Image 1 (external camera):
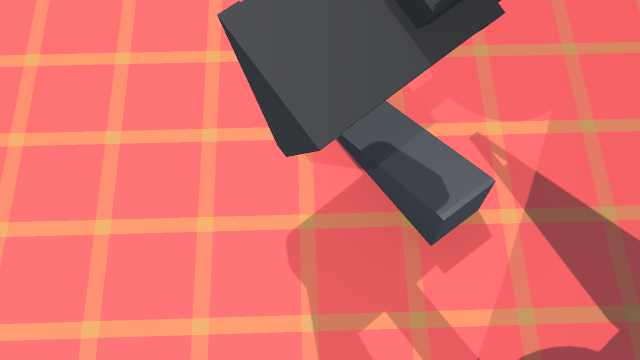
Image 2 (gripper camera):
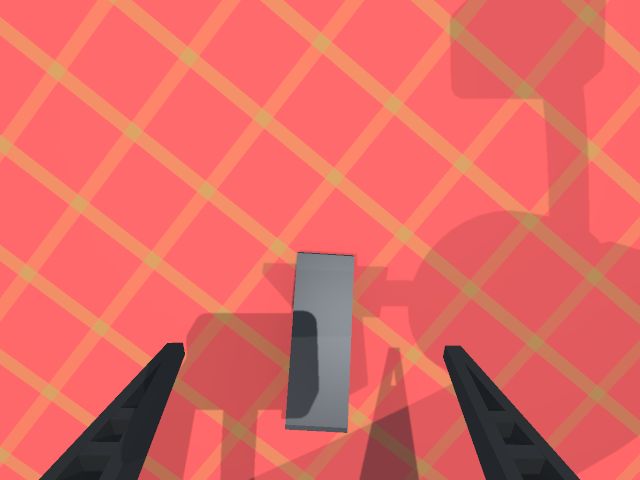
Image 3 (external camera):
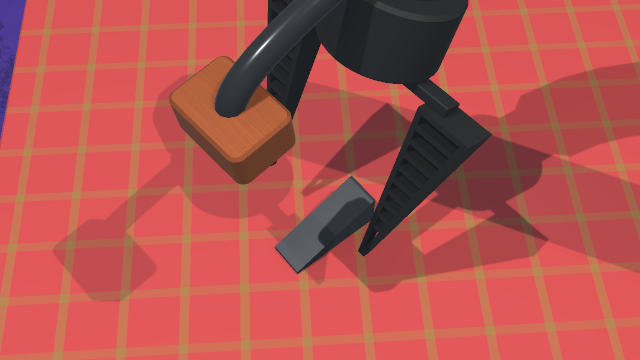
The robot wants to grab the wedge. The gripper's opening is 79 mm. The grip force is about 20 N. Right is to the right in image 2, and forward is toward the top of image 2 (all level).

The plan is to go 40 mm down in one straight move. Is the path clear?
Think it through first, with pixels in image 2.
Path of the gripper's tip: (314, 349) to (314, 311)
Height above the table: 53 mm to 13 mm
Nothing is in the way.
Answer: Yes.
